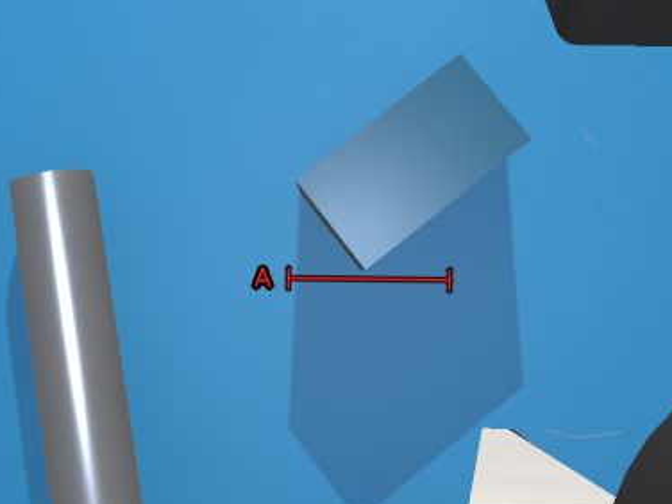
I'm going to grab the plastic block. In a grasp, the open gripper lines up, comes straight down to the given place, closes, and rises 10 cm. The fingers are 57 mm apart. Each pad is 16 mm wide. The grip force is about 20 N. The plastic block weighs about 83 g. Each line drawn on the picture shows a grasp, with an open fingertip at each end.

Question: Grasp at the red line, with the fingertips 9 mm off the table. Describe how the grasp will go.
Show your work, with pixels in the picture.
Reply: Open fingertips: (288, 278) and (449, 280)
Way in: clear.
The fingers overlap it by 28 mm from their tips.
They only catch its edge, so the first finger pushes it aside.
Answer: A finger catches its edge, and pushes it aside.
